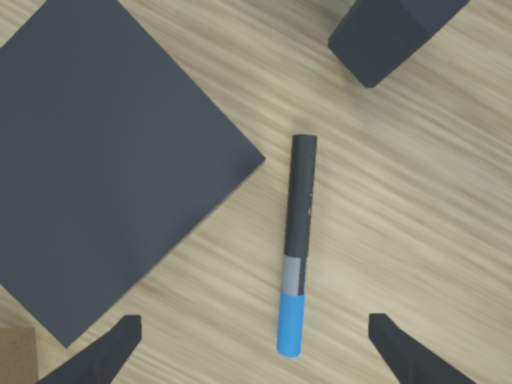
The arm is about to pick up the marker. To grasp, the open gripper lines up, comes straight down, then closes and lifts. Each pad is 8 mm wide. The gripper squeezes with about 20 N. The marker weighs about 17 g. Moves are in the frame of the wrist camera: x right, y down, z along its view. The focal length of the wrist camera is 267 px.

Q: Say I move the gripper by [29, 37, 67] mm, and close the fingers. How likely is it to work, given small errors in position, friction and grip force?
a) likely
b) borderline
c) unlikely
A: a
